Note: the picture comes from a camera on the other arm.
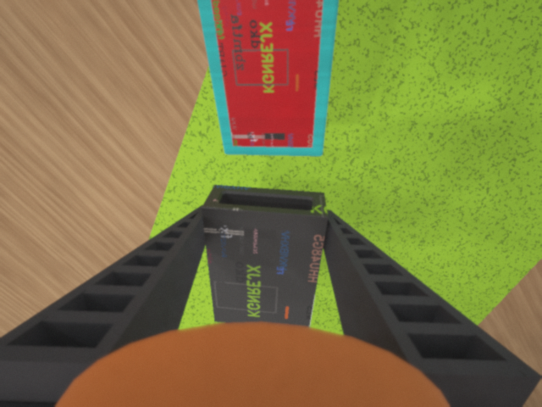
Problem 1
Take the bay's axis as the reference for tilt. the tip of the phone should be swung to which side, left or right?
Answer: left
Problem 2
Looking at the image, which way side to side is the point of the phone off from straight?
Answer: Right
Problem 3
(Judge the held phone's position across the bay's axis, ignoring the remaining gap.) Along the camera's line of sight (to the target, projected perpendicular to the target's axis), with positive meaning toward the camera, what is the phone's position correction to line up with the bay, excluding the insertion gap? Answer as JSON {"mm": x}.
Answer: {"mm": 4.4}
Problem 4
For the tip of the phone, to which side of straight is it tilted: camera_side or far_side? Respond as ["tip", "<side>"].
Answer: ["tip", "far_side"]
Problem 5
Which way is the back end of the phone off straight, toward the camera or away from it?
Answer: Toward the camera, by 12°.
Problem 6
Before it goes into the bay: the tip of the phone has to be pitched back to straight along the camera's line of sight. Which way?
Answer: Toward the lens
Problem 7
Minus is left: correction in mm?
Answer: -2.8 mm
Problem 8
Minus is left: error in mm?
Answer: 2.8 mm
